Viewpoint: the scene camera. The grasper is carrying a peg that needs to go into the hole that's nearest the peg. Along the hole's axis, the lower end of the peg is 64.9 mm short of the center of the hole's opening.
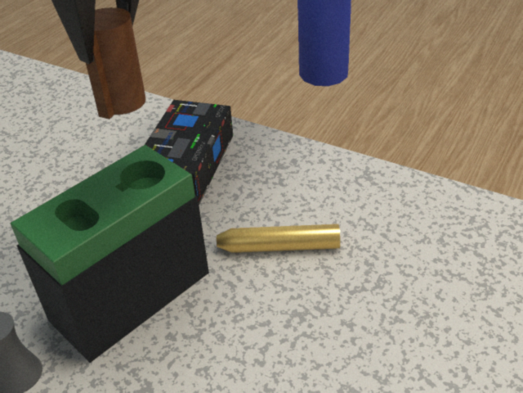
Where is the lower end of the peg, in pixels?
(122, 101)
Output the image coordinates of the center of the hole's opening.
(142, 174)
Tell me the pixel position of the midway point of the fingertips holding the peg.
(106, 45)
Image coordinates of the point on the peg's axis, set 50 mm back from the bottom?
(108, 40)
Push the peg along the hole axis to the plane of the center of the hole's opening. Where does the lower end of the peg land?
(137, 169)
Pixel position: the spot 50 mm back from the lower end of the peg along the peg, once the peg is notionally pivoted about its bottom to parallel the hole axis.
(108, 40)
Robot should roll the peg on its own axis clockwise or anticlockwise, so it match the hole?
clockwise
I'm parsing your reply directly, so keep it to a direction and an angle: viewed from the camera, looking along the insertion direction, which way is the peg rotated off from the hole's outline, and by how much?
counterclockwise 20°
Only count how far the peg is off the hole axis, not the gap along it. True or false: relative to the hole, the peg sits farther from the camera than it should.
True
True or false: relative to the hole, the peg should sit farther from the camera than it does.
False
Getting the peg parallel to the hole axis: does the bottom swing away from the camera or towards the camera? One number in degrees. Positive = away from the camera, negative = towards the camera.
1
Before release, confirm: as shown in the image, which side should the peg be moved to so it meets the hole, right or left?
Right
